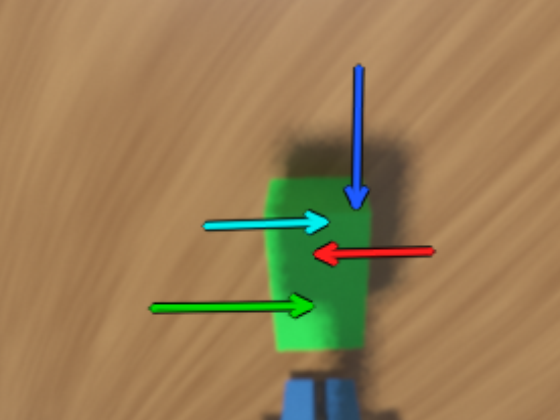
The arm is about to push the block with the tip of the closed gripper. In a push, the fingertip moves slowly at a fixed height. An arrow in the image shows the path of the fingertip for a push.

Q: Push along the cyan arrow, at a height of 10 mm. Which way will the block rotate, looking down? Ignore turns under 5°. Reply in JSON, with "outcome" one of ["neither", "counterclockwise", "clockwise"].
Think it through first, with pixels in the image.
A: The push goes from (206, 225) to (324, 221).
In the image, it goes mostly right.
The center of mass is at (318, 266).
The push's line passes above the center of mass.
Pushing right, above the center of mass, turns it clockwise.
Answer: {"outcome": "clockwise"}
